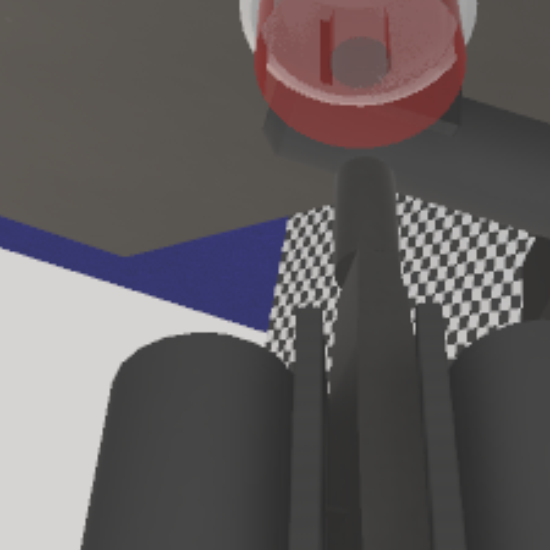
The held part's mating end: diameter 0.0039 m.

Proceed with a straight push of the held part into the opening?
Yes. It's lined up and straight, so push it straight in.
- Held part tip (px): (364, 179)
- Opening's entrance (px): (360, 63)
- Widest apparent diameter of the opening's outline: 61 px
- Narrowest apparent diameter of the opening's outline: 51 px
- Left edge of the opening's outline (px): (330, 64)
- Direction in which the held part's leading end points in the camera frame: [-0.04, -0.57, 0.82]
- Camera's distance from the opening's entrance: 9.2 cm
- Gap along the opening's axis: 13.4 mm
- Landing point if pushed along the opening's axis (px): (360, 63)
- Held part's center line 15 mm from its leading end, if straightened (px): (370, 353)
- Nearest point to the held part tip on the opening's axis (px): (364, 179)
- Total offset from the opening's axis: 0.0 mm
